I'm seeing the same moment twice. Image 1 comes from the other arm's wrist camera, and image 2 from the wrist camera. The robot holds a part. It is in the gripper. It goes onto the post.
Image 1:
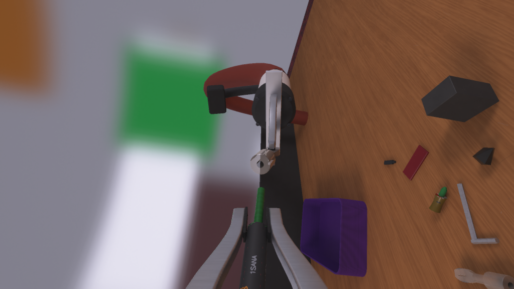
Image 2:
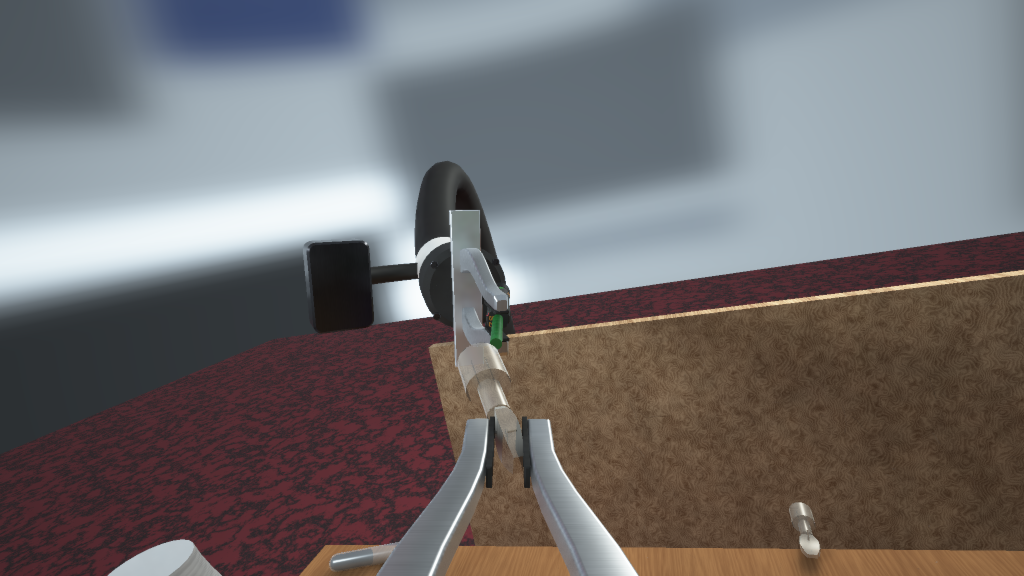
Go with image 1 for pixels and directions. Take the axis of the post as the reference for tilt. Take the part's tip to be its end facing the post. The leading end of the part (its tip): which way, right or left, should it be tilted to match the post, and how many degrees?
Right, 14°
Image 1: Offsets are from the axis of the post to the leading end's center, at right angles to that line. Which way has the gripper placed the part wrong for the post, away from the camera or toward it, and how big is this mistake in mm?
Toward the camera, 6 mm.
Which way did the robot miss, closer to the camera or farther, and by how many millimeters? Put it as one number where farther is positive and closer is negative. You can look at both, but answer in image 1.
-6 mm
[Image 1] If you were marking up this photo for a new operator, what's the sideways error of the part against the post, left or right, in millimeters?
Left, 3 mm
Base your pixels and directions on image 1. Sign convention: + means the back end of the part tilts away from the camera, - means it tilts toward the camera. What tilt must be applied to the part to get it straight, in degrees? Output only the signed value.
-15
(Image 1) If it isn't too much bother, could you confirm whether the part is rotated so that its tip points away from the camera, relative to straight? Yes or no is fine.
No
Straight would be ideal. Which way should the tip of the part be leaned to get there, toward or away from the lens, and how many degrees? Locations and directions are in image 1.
Away from the lens, 15°
